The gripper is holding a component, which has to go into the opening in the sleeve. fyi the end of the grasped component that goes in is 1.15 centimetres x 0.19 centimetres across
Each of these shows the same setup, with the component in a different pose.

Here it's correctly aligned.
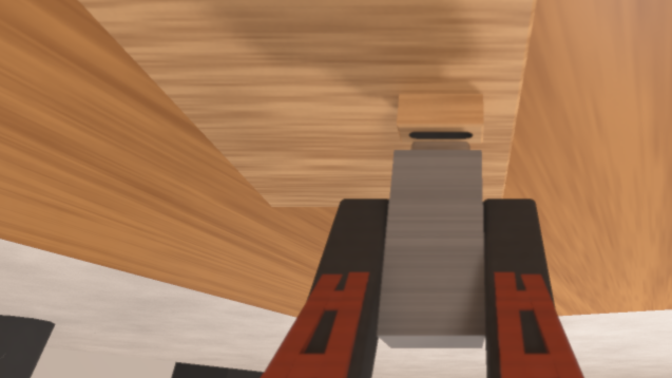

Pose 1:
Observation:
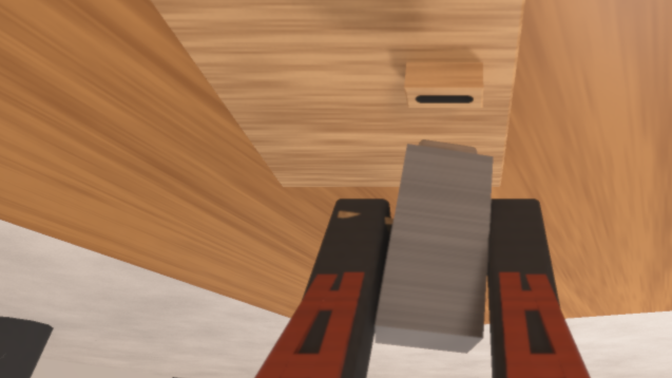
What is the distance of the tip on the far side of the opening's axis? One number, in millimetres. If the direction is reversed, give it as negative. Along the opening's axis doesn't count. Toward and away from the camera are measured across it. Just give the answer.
-2.5
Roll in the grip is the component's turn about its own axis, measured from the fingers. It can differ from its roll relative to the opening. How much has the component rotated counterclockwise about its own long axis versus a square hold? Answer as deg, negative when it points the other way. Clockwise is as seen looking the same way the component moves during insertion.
-9
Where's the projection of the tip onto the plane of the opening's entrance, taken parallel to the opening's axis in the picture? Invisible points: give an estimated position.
(449, 92)
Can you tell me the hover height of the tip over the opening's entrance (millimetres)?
13.0

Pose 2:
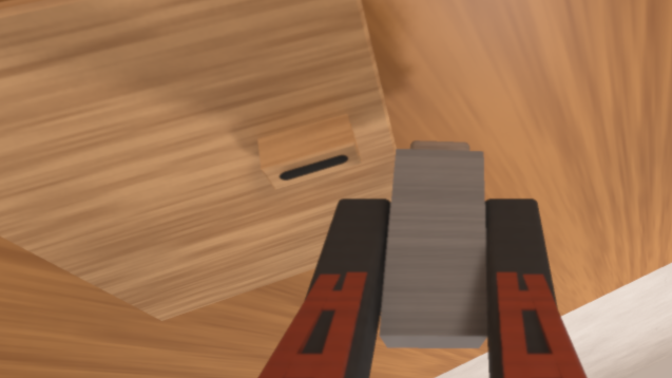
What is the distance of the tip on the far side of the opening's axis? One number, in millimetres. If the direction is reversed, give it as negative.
1.6
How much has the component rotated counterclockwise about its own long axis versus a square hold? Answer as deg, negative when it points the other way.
-4
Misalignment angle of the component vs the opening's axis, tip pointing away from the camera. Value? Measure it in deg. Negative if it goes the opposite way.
-6
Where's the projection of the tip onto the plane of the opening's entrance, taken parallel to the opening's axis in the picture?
(437, 135)
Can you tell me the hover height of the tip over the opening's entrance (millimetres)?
2.0

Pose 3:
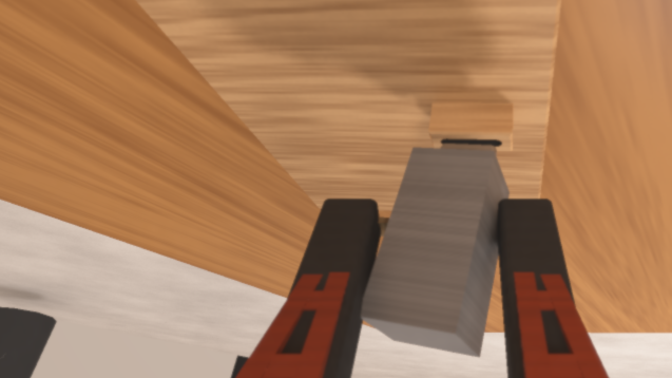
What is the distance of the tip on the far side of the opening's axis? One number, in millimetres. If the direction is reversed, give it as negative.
-2.9
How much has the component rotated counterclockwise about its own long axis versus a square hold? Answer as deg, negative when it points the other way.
15
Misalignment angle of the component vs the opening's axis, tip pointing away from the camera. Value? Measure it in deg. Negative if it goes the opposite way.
2
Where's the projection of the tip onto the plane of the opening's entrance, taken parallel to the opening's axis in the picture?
(469, 135)
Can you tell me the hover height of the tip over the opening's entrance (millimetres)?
2.7

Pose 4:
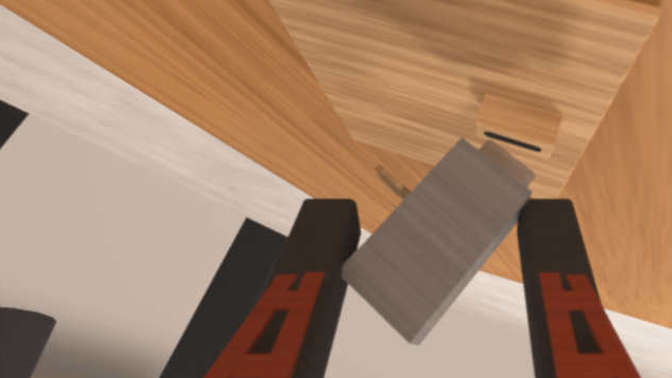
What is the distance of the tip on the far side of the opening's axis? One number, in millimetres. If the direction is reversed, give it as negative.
-7.4
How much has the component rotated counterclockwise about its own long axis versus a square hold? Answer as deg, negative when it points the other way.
0
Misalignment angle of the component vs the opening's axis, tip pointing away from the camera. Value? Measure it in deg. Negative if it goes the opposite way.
1
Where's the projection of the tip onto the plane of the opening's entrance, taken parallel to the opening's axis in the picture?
(520, 128)
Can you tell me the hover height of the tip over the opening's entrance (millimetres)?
6.1

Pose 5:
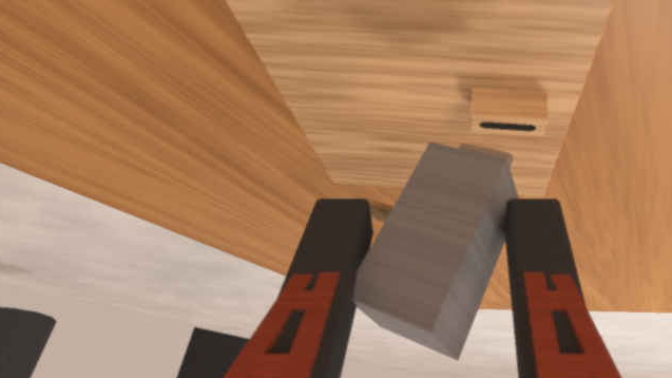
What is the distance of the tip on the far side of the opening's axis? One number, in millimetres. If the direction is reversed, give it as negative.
-8.7
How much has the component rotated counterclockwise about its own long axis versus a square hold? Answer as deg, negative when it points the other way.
15
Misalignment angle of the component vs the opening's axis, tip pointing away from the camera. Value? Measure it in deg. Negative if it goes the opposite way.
4
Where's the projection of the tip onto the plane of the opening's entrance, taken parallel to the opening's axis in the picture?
(489, 104)
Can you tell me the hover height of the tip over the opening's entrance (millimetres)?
10.7

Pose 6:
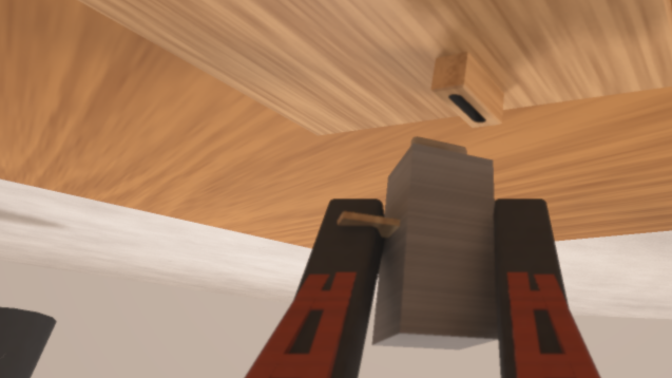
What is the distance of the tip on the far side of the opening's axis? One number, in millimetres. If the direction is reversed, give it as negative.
2.9
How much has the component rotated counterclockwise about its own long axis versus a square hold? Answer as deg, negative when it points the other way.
-24
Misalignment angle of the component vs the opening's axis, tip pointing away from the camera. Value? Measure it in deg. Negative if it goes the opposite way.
7
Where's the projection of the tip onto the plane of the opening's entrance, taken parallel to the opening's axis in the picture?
(443, 112)
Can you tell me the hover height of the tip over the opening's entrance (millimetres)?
6.7

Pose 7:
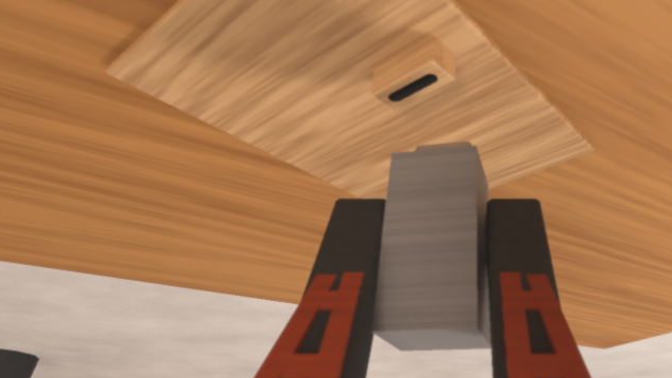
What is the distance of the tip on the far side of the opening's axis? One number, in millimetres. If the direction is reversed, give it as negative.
3.1
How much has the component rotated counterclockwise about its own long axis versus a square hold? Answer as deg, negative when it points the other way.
10
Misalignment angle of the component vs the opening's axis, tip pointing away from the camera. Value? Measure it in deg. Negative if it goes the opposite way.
-1
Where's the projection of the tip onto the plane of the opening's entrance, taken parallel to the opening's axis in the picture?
(443, 99)
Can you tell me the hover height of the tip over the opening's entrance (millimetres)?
11.8
